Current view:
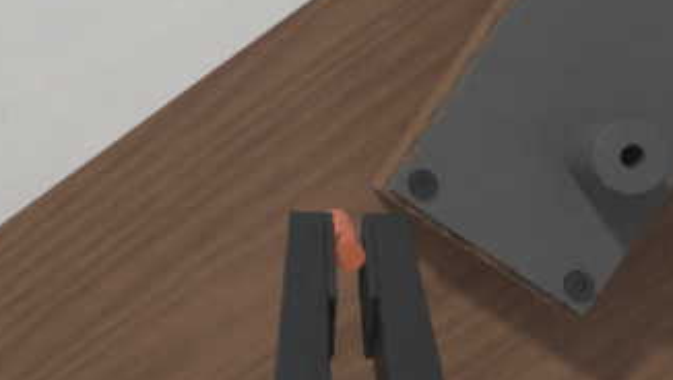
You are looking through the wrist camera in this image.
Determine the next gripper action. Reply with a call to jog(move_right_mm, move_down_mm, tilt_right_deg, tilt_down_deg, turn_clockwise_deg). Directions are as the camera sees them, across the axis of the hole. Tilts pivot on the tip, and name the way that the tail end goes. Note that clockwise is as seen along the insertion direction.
jog(65.1, -12.4, 1, -4, 0)
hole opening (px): (633, 156)
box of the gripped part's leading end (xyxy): [325, 209, 349, 232]
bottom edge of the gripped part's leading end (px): (337, 233)
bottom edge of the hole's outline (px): (633, 169)
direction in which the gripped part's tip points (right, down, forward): [0.09, -0.11, 0.99]
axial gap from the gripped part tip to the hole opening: 24 mm
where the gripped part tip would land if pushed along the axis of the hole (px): (329, 212)
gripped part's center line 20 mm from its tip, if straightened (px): (345, 230)
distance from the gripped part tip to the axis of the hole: 66 mm
